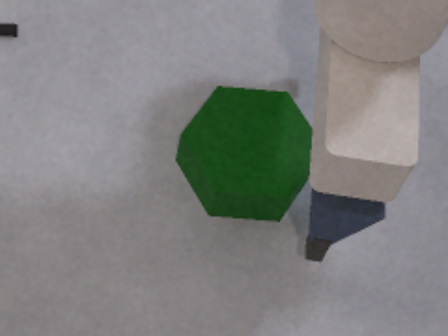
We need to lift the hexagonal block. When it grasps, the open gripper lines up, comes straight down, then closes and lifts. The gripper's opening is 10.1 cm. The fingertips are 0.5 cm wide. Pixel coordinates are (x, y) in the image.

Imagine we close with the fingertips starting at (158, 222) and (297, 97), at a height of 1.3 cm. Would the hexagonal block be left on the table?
No.
